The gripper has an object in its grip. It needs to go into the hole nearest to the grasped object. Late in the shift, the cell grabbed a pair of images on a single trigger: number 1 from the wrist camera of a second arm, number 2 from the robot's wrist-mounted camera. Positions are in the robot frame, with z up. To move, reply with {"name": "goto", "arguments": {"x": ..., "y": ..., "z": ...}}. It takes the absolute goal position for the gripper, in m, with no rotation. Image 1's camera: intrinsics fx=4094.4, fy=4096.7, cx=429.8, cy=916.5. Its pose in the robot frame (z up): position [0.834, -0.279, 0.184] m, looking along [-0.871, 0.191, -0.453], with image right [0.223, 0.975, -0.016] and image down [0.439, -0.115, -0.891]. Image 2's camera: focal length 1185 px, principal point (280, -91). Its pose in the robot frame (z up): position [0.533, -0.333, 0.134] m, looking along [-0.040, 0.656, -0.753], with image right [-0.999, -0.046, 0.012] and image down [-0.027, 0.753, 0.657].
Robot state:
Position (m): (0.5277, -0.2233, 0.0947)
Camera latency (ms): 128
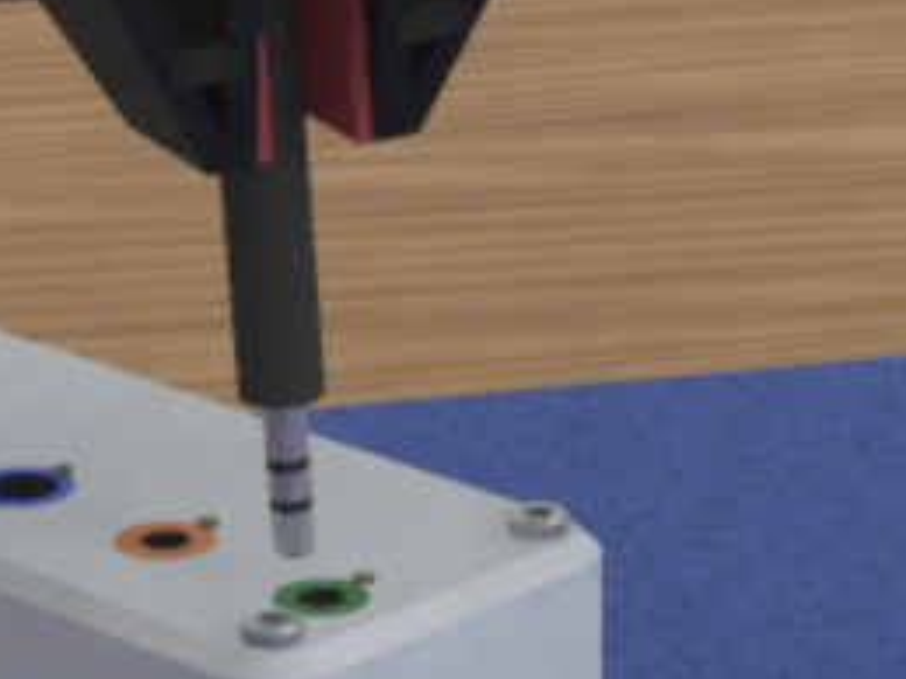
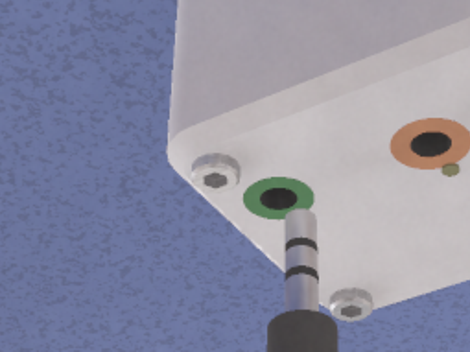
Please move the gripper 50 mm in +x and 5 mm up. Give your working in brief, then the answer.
Now at (0.5277, -0.2233, 0.0947)
Move by (0.0500, 0.0000, 0.0050)
x: 0.5277 + 0.0500 = 0.5777
y: -0.2233 + 0.0000 = -0.2233
z: 0.0947 + 0.0050 = 0.0997
Answer: {"name": "goto", "arguments": {"x": 0.5777, "y": -0.2233, "z": 0.0997}}
